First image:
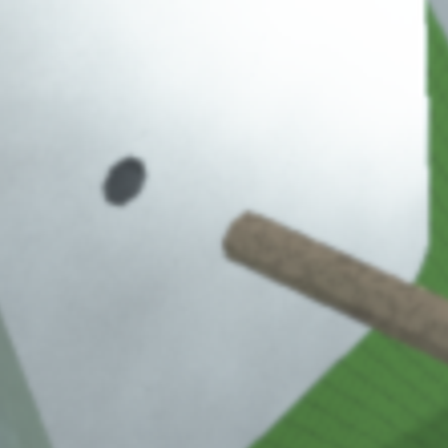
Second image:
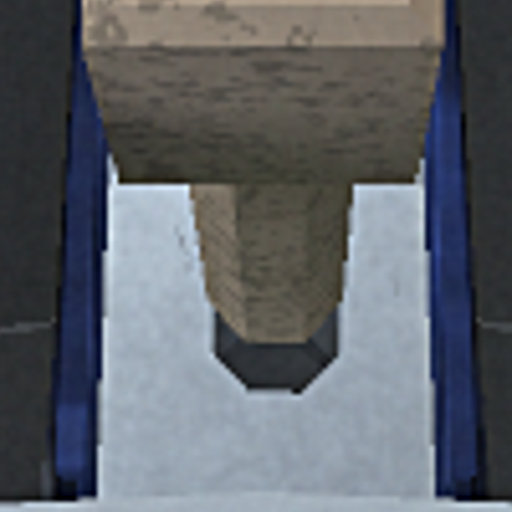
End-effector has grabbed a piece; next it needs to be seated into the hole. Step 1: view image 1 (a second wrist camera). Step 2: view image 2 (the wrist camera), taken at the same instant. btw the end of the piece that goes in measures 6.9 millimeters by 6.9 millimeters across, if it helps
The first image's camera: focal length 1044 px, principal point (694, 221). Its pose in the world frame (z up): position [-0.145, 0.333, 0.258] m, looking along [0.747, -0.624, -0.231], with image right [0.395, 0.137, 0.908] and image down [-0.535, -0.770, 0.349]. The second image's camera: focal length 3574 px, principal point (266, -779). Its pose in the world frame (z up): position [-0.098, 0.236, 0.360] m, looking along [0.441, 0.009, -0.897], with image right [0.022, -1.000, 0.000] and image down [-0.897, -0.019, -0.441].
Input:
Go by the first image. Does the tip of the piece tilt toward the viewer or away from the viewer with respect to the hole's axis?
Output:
Away
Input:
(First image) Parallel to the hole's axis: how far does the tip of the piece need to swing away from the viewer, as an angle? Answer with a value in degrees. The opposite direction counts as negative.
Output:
-2
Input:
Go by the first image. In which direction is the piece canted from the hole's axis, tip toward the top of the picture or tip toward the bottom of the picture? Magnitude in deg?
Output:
1 deg up
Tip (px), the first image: (242, 235)
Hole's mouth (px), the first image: (125, 181)
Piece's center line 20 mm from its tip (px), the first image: (364, 292)
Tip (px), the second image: (275, 272)
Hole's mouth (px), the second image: (276, 326)
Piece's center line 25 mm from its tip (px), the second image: (272, 192)
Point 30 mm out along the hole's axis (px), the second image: (277, 225)
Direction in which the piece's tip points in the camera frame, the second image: [0.01, 0.41, 0.91]
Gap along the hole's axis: 20.7 mm
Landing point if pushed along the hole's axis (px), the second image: (274, 337)
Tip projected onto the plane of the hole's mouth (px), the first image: (121, 183)
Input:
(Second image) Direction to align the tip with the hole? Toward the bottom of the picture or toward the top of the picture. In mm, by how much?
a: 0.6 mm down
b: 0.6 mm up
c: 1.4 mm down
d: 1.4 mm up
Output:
b
